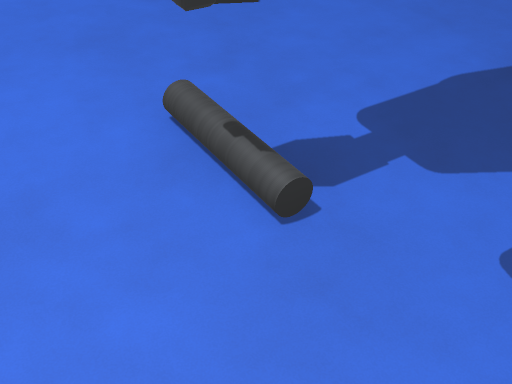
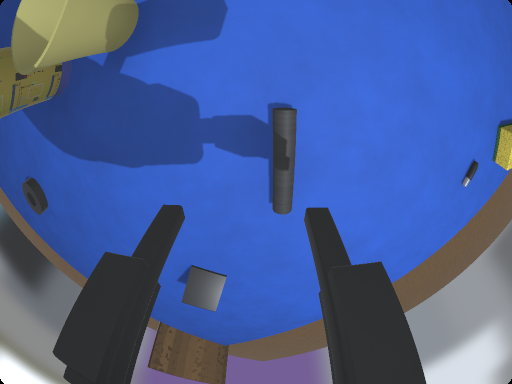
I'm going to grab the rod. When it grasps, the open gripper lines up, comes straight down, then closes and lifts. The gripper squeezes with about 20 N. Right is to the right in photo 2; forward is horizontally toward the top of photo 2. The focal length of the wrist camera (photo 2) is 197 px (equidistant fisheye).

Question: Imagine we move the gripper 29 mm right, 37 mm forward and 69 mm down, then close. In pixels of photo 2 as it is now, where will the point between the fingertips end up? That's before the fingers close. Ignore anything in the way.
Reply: (283, 124)

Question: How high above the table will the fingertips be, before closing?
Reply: 4 mm

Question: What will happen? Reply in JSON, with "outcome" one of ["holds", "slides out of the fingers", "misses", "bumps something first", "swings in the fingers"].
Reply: {"outcome": "holds"}
